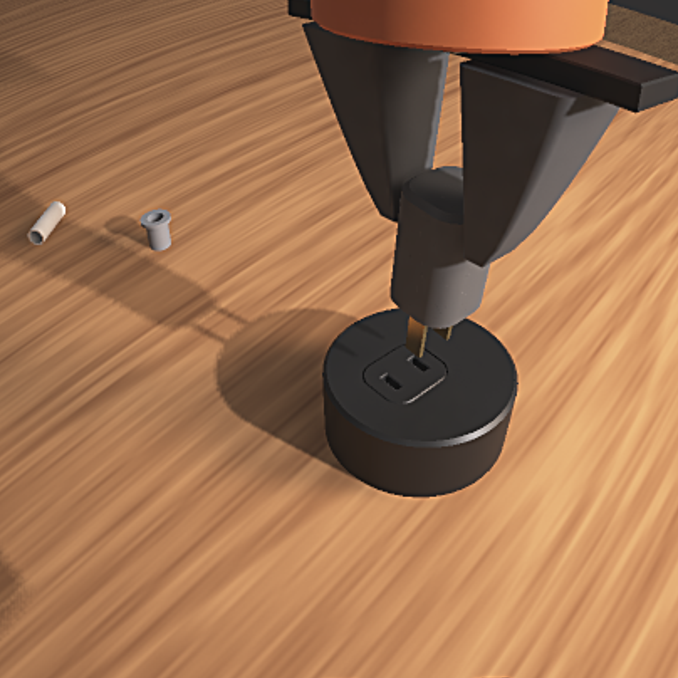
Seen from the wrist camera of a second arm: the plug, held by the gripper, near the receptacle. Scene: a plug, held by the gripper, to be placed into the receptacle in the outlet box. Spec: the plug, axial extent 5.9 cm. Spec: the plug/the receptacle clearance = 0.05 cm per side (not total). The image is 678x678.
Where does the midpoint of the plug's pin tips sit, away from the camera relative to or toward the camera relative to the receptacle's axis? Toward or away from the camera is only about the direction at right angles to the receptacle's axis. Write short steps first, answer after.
Leading end at (427, 343), receptacle at (405, 372)
Gap along the axis ≈ 12.7 mm
Pushed straight in, it lands at (424, 371)
Its miss has a component of 3.1 px away from the camera
Scale that way ≈ 2.12 px/mm
Offset = 3.1 / 2.12 = 1.5 mm
So: away

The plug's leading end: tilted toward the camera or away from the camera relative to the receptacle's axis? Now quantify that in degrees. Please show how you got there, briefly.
Leading end at (427, 343)
50 mm back along its center line: (450, 215)
If it were straight, that would be at (441, 210)
The difference has a component of 4.2 px toward the camera
At about 1.89 px/mm, that's 4.2 / 1.89 = 2.2 mm
Its rear end leans asin(2.2 / 50) = 3° that way, so its leading end points away from the camera
So: away, 3 degrees

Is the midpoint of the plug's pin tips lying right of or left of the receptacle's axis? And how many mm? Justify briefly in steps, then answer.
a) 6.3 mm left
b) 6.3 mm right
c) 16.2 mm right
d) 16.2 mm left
Leading end at (427, 343), receptacle at (405, 372)
Gap along the axis ≈ 12.7 mm
Pushed straight in, it lands at (424, 371)
Its miss has a component of 19.0 px right
Scale that way ≈ 3.0 px/mm
Offset = 19.0 / 3.0 = 6.3 mm
So: b

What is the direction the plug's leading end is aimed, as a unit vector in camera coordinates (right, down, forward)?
[-0.08, 0.65, 0.75]
